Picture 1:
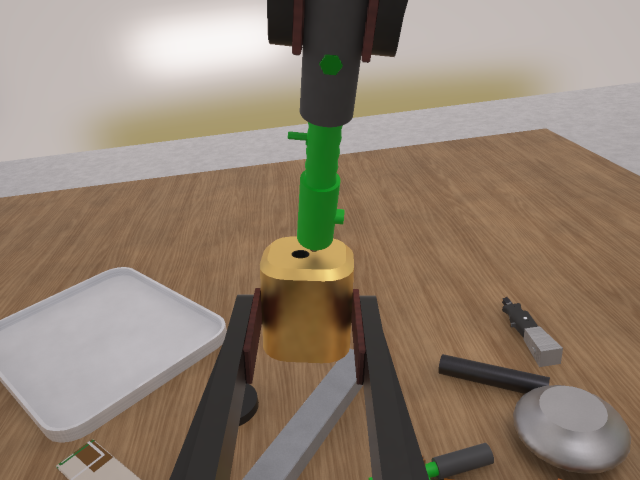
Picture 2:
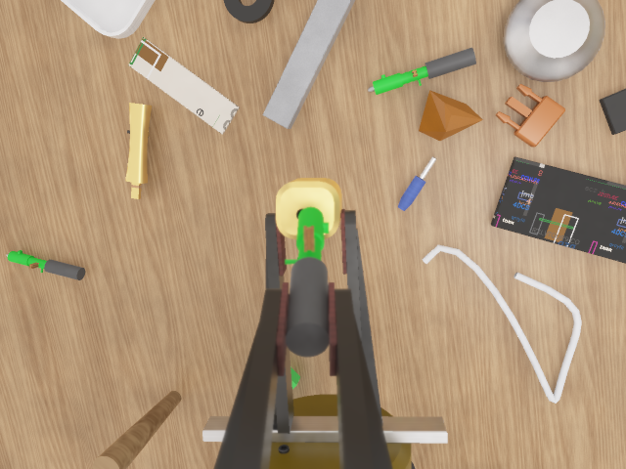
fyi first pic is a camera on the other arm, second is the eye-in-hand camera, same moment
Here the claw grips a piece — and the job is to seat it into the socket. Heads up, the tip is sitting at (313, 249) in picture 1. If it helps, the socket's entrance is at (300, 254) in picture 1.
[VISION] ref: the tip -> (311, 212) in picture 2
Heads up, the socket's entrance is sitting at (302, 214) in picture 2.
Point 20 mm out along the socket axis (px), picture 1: (300, 184)
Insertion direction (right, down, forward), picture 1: [-0.01, 0.90, 0.44]
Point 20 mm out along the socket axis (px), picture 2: (296, 222)
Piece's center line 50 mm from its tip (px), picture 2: (309, 285)
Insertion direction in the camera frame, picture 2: [0.09, -0.17, 0.98]
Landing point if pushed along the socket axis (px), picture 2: (311, 212)
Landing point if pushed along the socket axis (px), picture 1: (313, 252)
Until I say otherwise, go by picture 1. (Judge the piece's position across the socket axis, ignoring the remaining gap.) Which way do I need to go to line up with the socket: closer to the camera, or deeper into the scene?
Closer to the camera.
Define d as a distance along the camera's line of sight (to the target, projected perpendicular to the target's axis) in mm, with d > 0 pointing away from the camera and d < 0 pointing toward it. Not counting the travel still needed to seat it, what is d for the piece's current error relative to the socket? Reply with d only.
1
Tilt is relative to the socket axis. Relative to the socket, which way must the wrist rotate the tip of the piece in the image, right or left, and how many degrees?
Right, 3 degrees
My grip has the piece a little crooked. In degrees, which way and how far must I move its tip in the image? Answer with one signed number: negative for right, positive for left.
-3°
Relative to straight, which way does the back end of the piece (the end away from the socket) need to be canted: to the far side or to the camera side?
Far side
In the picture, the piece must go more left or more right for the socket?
More left
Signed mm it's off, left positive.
-4 mm
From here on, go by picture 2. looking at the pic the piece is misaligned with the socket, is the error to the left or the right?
to the right
